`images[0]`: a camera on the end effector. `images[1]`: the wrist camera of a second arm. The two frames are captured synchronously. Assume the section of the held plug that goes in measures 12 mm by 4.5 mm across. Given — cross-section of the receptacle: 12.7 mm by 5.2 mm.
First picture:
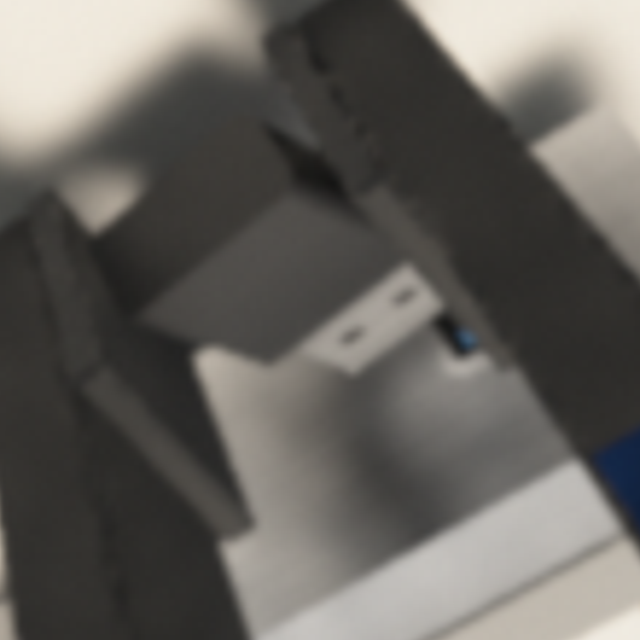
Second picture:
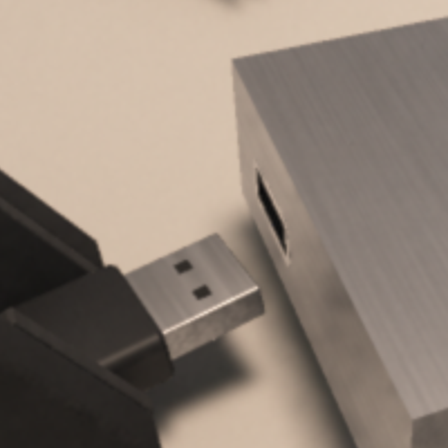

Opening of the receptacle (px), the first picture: x=507, y=296
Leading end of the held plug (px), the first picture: x=397, y=306
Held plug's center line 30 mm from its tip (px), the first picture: x=191, y=219
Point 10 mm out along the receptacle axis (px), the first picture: x=477, y=267
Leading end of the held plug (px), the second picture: x=241, y=272
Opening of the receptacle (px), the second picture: x=271, y=211
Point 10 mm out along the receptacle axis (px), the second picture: x=189, y=231
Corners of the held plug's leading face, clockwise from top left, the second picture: x=216, y=231, x=260, y=287, x=266, y=314, x=222, y=257
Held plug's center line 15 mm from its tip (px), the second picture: x=119, y=329
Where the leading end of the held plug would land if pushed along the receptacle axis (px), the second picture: x=289, y=259
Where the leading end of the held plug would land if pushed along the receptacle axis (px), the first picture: x=416, y=322

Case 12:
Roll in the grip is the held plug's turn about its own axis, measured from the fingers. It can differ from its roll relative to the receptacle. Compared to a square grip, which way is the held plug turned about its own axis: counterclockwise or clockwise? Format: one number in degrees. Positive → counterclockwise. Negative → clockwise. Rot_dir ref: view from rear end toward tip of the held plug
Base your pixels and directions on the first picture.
-1

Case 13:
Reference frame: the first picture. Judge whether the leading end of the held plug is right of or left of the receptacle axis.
Left

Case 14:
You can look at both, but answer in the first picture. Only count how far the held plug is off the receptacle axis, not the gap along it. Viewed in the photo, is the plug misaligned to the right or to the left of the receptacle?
Left

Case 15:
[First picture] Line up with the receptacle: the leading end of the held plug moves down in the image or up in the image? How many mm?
Up, 1.1 mm
